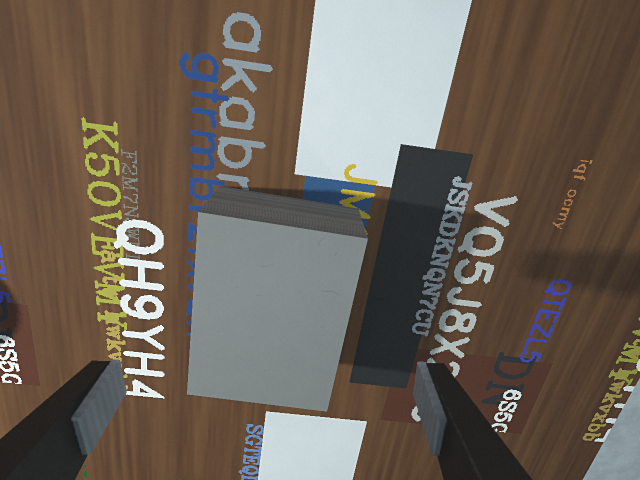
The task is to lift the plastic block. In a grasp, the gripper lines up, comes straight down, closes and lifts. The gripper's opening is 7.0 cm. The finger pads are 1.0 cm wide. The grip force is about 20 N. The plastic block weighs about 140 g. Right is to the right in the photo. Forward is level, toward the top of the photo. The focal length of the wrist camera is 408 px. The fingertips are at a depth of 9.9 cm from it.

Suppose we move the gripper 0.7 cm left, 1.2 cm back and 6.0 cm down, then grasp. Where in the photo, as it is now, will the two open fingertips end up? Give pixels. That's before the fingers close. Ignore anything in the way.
(179, 290) and (359, 292)

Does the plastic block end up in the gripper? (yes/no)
yes

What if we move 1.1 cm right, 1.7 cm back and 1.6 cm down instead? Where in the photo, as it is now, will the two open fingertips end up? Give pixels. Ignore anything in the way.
(196, 383) and (434, 384)

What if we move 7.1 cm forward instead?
(48, 50) and (450, 57)

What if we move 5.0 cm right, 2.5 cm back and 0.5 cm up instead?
(333, 464) and (606, 465)

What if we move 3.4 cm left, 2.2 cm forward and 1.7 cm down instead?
(1, 261) and (275, 264)

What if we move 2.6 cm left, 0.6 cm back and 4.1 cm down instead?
(100, 305) and (308, 307)
